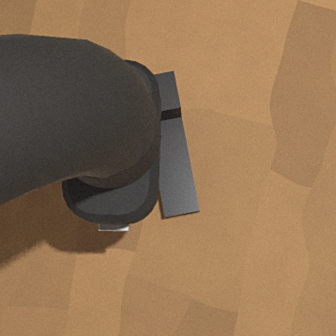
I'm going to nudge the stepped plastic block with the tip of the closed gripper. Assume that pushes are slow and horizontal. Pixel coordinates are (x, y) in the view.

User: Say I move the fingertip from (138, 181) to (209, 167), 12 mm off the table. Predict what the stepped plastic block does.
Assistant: It slides, and turns counterclockwise by about 40° (seen from above).
